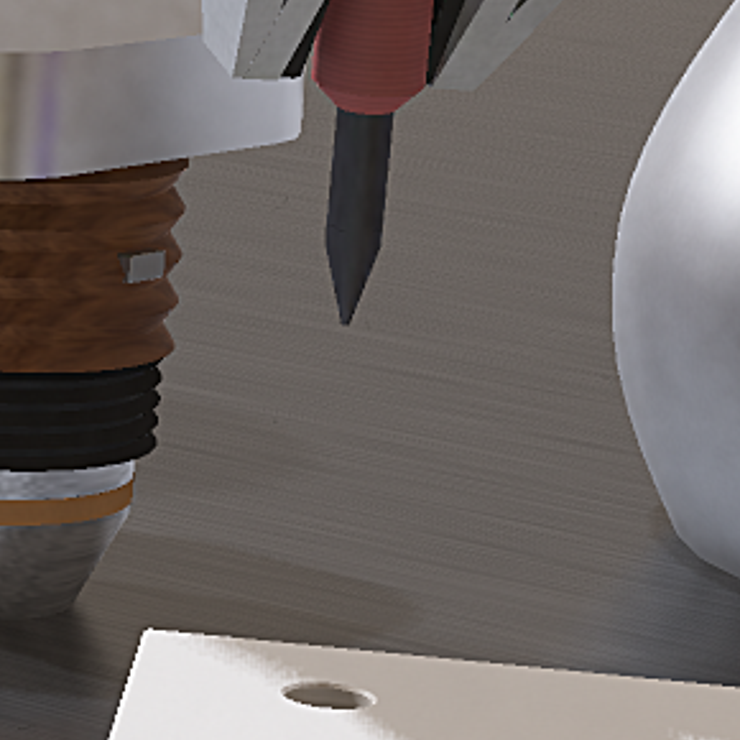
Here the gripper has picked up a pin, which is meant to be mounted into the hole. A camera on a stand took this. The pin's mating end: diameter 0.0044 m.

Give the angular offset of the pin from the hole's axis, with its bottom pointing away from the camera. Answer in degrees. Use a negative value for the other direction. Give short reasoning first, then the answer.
If it were straight, the pin would be seen about 79° from end-on
It's seen about 72° from end-on
Its upper end leans 79 - 72 = 7° closer to the camera, so its bottom points farther from the camera
=> 7
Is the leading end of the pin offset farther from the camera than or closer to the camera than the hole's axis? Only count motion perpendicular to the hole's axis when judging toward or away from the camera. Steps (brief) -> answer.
Bottom at (345, 324), hole at (328, 695)
Gap along the axis ≈ 27.0 mm
Pushed straight in, it lands at (316, 656)
Its miss has a component of 37.9 px farther from the camera
Scale that way ≈ 3.33 px/mm
Offset = 37.9 / 3.33 = 11.4 mm
=> Farther
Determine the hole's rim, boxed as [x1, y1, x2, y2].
[285, 683, 372, 708]
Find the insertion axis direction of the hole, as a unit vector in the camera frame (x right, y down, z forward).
[-0.06, 0.98, 0.20]
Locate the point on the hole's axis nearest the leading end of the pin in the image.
(358, 354)
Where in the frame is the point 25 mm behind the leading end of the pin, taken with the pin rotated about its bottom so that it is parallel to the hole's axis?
(372, 8)
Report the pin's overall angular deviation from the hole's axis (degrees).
7°
